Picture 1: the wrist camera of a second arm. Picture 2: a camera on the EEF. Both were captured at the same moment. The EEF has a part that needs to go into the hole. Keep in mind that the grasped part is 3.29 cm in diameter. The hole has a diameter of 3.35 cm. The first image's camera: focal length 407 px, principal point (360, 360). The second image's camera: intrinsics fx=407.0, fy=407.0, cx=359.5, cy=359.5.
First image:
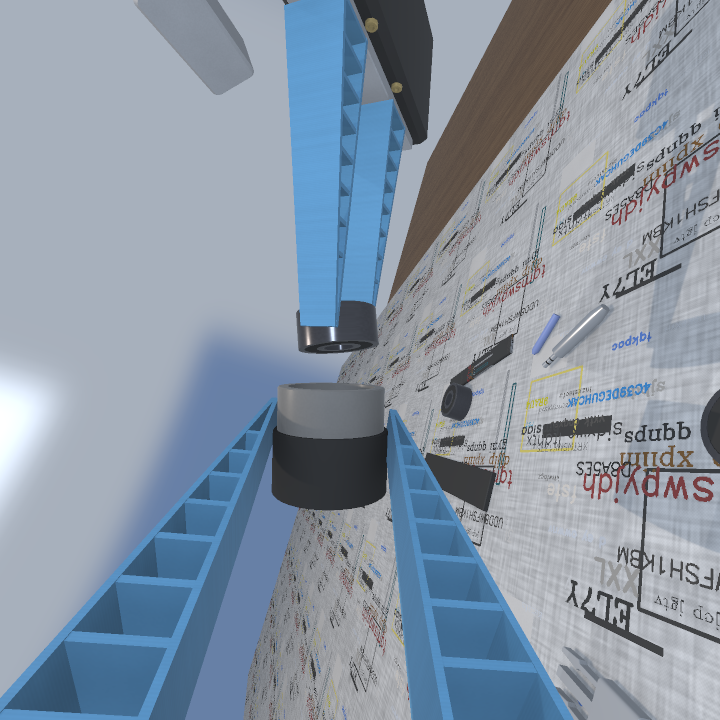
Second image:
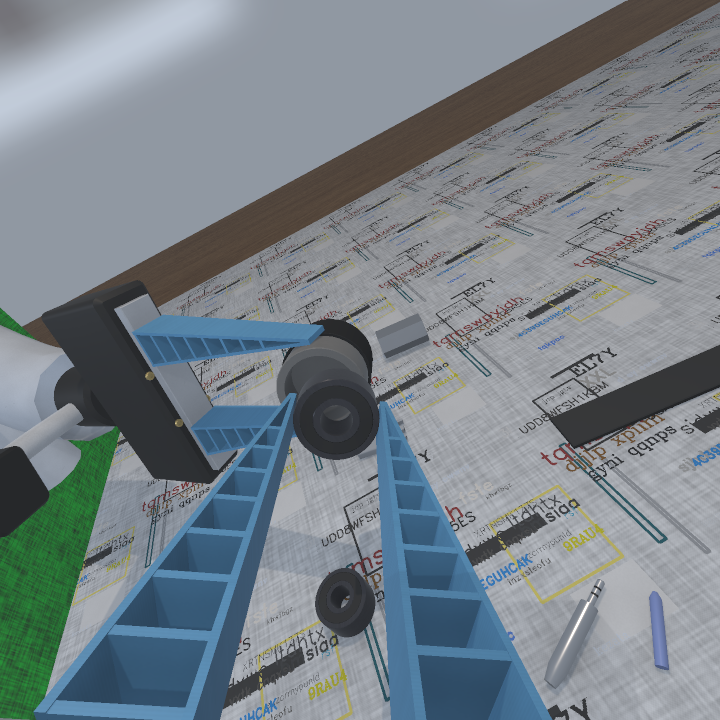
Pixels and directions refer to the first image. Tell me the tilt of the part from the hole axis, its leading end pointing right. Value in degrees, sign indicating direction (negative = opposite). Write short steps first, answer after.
Leading end at (338, 347)
10 mm back along its center line: (337, 323)
If it were straight, that would be at (339, 323)
The difference has a component of 2.3 px left
At about 2.44 px/mm, that's 2.3 / 2.44 = 0.9 mm
Its tail end leans asin(0.9 / 10) = 5° that way, so its leading end points right
So: 5
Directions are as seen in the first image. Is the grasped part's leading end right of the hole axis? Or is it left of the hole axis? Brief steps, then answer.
Leading end at (338, 347), hole at (331, 386)
Gap along the axis ≈ 15.3 mm
Pushed straight in, it lands at (338, 384)
Its miss has a component of 6.3 px right
Scale that way ≈ 2.51 px/mm
Offset = 6.3 / 2.51 = 2.5 mm
So: right
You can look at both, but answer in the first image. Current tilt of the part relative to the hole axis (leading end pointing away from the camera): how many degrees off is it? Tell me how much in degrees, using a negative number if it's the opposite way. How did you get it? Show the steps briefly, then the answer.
If it were straight, the part would be seen about 91° from end-on
It's seen about 99° from end-on
Its tail end leans 99 - 91 = 8° away from the camera, so its leading end points towards the camera
So: -8
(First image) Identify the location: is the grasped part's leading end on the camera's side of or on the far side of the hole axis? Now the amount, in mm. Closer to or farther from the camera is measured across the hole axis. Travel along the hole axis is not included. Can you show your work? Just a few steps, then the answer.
The first image: leading end at (338, 347), hole at (331, 386)
The second image: leading end at (337, 406), hole at (321, 390)
Let g be the gap along the axis, d the offset away from the first image's camera, and s the offset to the right in the first image
s ≈ 2.5 mm
In the first image it looks 15.9 mm out along the axis: 1.0 g + 0.08 d = 15.9
In the second image it looks 8.3 mm across the axis (right is positive): 0.8 d + 0.61 s = 8.3
Solving: g = 15.2 mm, d = 8.5 mm
So: 8.5 mm to the far side
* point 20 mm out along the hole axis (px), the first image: (332, 334)
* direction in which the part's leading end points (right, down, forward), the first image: [0.08, 0.99, -0.12]
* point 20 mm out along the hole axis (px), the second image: (313, 412)
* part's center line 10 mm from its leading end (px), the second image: (336, 415)
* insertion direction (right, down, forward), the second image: [0.06, -0.37, 0.93]
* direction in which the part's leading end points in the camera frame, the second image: [-0.04, -0.24, 0.97]
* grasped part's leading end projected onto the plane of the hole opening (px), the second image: (340, 390)
